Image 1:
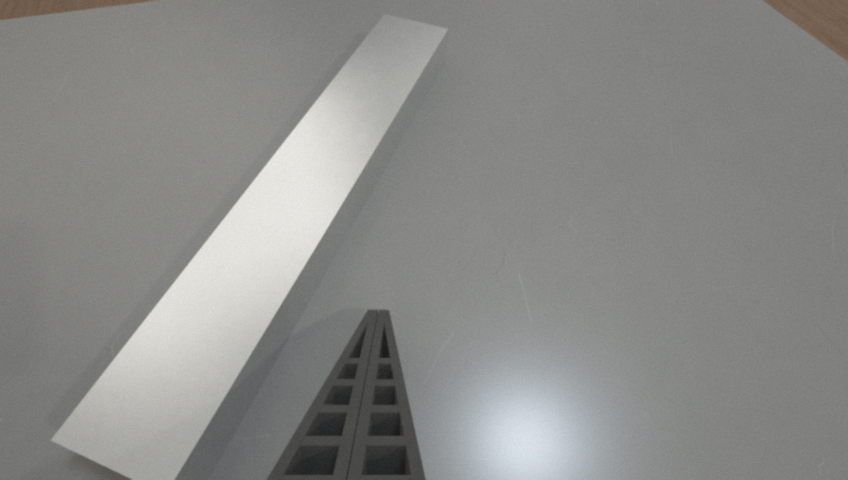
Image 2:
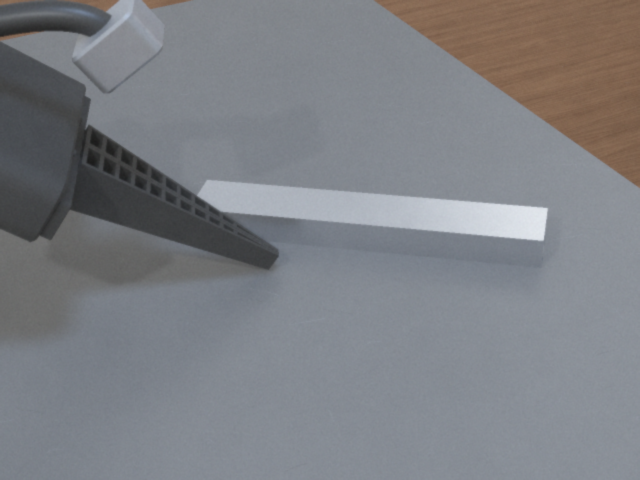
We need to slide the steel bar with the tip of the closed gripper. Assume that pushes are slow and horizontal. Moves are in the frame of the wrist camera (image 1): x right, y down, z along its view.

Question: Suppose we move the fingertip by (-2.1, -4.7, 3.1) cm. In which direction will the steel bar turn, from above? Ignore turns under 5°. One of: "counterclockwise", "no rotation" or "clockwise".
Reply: no rotation
